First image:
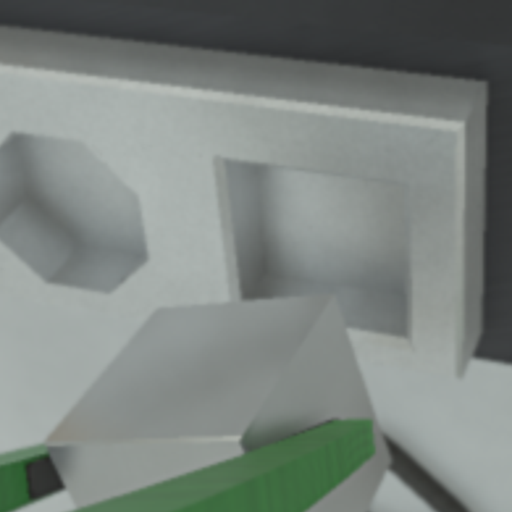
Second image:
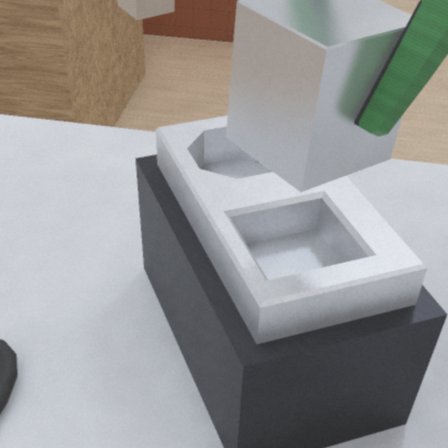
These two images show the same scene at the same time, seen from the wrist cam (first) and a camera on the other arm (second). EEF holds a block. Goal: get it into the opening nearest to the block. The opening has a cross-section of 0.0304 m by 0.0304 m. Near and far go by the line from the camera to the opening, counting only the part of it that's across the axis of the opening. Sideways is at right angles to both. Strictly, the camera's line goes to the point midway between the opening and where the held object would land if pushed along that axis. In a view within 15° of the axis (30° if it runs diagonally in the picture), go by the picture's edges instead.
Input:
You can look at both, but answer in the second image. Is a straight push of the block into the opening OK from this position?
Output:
No. Tilt the block's back end 2.5° left, pivoting on its leading end. Roll it 15.9° clockwise, as seen from its back end. Shift the block 5.0 mm away from the camera. Then push it straight in.
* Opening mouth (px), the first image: (314, 255)
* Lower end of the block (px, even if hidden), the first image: (275, 383)
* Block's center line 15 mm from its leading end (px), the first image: (234, 446)
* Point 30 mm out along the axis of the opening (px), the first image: (244, 368)
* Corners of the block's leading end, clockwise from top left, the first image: (161, 308), (333, 294), (389, 457), (224, 460)
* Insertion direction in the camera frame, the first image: [0.31, -0.56, 0.77]
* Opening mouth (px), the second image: (297, 232)
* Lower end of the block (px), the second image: (306, 149)
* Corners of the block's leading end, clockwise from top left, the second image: (227, 139), (312, 113), (387, 160), (300, 192)
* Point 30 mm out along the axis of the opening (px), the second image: (310, 135)
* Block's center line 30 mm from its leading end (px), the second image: (329, 22)
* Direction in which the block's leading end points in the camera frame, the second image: [-0.05, 0.68, 0.73]
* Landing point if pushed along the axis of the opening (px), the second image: (294, 242)
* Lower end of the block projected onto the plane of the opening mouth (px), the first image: (339, 273)
